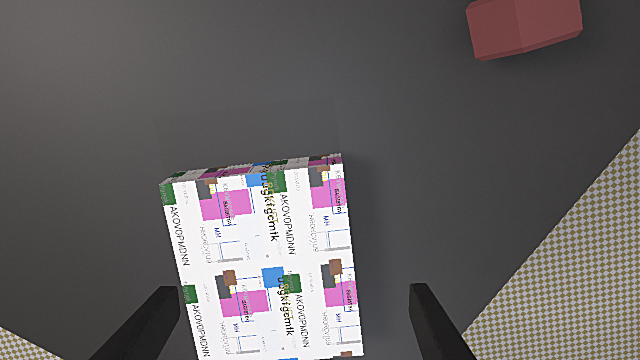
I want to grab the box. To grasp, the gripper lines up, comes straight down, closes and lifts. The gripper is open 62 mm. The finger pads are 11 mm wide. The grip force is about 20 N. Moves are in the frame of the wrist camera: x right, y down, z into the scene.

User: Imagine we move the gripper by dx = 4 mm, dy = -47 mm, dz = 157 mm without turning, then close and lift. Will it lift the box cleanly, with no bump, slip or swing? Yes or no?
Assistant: No

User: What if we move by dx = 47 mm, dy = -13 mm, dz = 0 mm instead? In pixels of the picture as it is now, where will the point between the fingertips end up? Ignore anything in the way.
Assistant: (467, 250)

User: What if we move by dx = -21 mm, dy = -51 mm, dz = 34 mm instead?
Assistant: (238, 126)

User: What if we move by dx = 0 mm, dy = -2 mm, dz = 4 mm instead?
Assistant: (294, 286)

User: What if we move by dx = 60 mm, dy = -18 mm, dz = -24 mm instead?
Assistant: (568, 245)

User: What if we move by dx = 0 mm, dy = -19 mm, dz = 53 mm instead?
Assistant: (301, 214)

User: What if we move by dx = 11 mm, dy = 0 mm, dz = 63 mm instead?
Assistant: (329, 256)

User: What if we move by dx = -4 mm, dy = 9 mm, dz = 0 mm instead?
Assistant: (278, 331)
